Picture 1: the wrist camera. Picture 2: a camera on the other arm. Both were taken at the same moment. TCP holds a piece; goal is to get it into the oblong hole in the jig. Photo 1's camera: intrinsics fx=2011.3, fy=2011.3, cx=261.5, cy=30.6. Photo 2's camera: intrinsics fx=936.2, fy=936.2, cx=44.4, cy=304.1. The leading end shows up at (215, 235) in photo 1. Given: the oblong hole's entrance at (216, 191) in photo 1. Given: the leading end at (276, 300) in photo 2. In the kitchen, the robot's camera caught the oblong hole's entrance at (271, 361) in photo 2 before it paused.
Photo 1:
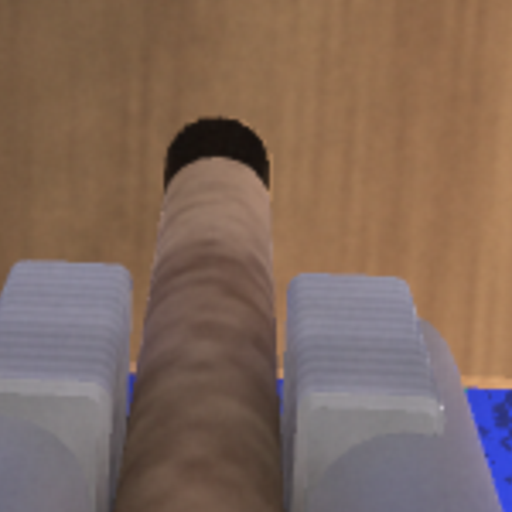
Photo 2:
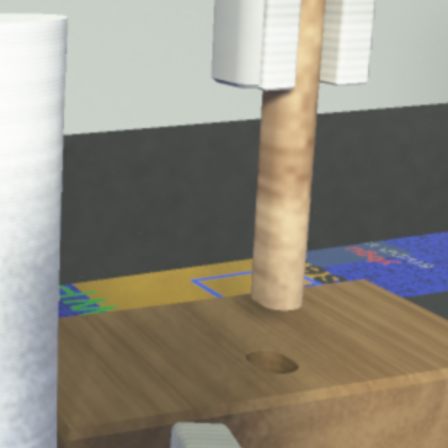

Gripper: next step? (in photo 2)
It's lined up and straight, so guide it straight in.
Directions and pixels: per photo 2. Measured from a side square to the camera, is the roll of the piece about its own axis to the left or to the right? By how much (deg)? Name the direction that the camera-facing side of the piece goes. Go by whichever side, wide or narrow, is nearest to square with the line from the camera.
Right, 31°
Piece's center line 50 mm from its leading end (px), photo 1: (200, 498)
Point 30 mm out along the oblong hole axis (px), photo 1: (211, 301)
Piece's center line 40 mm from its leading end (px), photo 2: (289, 103)
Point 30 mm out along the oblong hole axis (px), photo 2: (281, 223)
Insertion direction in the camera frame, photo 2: [0.02, 0.94, 0.34]
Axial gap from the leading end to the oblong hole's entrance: 13.6 mm
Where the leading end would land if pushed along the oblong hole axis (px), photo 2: (271, 360)
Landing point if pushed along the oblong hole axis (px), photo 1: (217, 190)
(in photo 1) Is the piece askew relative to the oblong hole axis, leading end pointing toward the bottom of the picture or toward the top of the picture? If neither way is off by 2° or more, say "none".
none
